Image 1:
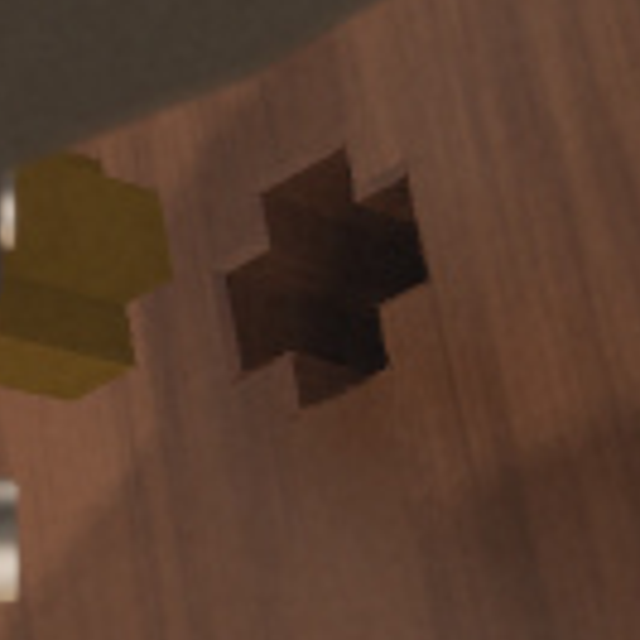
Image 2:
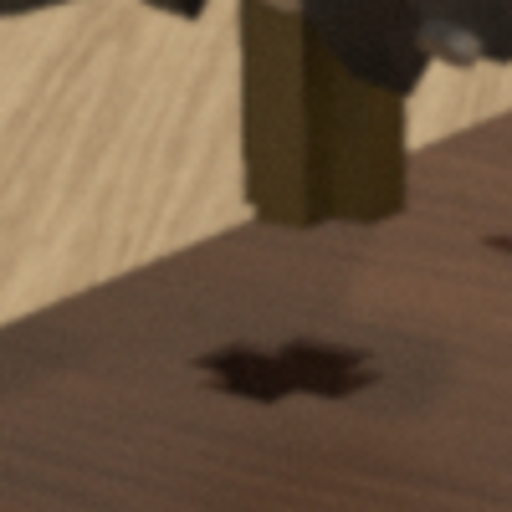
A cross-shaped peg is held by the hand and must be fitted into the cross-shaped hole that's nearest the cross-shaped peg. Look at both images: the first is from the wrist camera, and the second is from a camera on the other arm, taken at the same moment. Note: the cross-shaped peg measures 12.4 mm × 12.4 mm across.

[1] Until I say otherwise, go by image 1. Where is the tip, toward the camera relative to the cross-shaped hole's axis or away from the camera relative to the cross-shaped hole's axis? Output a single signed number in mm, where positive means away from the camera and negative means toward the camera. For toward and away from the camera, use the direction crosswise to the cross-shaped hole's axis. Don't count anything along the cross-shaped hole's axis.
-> 4.6
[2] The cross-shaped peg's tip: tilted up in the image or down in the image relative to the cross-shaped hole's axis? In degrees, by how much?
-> 1.5° up
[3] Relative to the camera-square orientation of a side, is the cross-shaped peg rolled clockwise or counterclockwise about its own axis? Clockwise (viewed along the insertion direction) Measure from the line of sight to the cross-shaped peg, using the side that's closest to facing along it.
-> Counterclockwise
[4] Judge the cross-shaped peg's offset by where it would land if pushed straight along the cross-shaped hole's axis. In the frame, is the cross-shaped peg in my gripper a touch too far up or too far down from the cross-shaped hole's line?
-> down
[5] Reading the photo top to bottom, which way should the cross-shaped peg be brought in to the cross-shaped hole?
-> Toward the top
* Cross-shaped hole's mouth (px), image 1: (315, 274)
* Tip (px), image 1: (86, 280)
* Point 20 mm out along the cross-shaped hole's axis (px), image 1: (59, 191)
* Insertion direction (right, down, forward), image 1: [0.73, 0.23, 0.64]
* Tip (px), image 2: (324, 207)
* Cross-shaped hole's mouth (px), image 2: (286, 369)
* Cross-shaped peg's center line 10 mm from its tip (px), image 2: (322, 89)
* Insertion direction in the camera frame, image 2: [0.09, 0.94, 0.32]
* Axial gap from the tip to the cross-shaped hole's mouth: 12.2 mm
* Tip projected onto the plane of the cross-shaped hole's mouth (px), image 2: (324, 347)
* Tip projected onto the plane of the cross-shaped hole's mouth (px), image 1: (237, 325)
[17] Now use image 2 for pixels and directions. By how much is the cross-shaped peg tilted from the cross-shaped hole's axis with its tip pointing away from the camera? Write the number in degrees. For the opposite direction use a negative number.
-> -1.3
